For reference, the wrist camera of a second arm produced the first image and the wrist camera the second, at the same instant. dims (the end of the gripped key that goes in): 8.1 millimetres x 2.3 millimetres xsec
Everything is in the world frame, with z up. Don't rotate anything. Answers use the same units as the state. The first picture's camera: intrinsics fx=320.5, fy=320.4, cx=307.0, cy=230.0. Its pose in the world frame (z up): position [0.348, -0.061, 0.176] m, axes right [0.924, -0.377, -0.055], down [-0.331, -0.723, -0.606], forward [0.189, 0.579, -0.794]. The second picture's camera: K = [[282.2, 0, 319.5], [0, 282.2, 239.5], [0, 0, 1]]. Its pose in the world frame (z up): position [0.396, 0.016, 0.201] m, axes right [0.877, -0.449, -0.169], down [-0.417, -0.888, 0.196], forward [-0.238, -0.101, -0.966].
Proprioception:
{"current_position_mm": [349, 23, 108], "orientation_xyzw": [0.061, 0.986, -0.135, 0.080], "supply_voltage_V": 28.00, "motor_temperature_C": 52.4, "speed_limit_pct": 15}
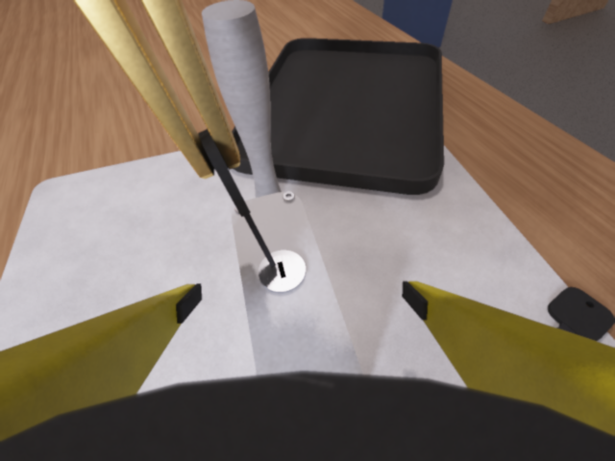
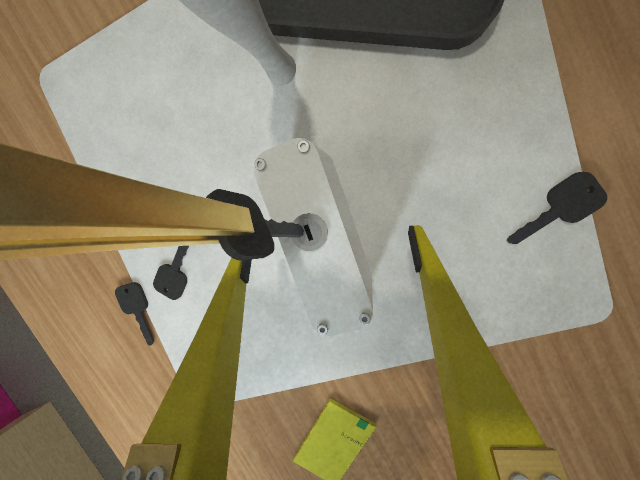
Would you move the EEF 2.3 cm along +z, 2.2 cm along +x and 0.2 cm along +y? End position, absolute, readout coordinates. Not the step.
[371, 25, 131]
